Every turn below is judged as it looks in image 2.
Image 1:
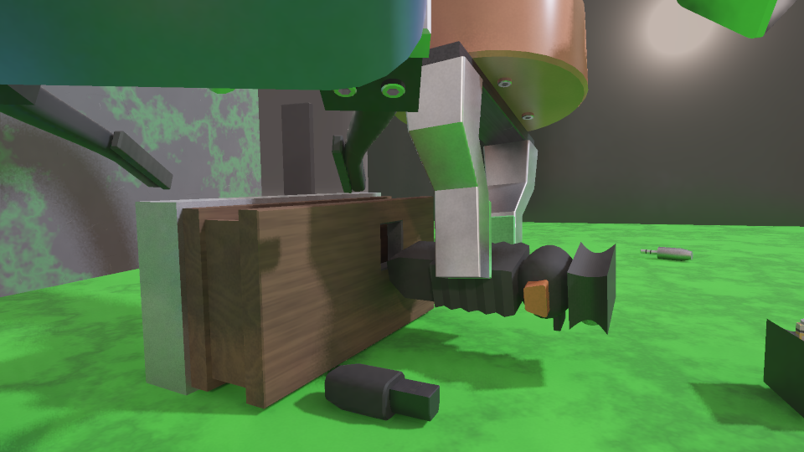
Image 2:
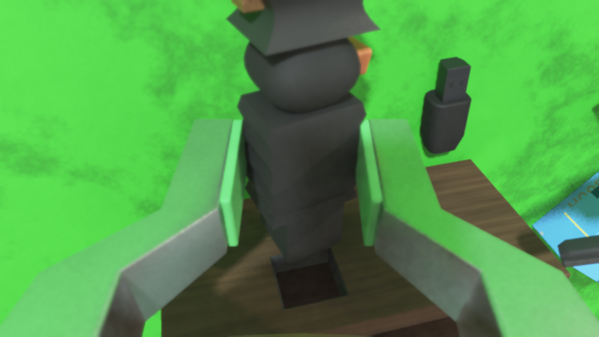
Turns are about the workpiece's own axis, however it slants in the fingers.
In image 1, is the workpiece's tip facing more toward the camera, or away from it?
away
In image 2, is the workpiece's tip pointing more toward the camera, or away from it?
away
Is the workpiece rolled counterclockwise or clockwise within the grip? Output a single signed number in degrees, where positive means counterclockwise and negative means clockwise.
28
